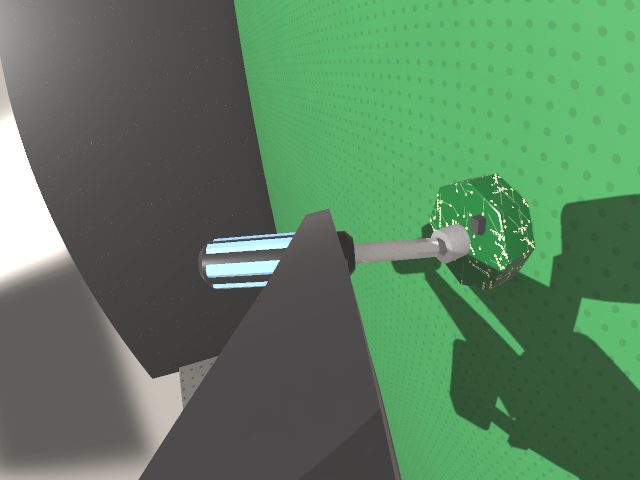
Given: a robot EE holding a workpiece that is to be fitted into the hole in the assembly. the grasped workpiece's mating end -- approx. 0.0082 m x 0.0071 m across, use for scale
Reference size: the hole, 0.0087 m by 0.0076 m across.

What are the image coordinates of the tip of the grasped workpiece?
[437, 246]
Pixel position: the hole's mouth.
[441, 247]
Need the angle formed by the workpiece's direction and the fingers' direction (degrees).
91°
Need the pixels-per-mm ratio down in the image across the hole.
2.3
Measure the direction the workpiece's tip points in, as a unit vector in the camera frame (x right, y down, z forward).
[1.00, -0.08, -0.05]
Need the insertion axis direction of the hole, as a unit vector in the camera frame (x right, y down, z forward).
[0.92, -0.29, 0.25]
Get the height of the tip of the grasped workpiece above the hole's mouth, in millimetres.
2.3 mm
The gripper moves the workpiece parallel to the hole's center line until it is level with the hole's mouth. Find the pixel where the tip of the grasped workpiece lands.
[441, 245]
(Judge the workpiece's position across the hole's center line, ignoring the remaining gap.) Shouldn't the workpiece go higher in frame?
No
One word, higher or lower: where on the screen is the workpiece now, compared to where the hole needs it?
higher
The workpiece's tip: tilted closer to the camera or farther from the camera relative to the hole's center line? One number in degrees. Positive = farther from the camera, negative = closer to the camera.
-15
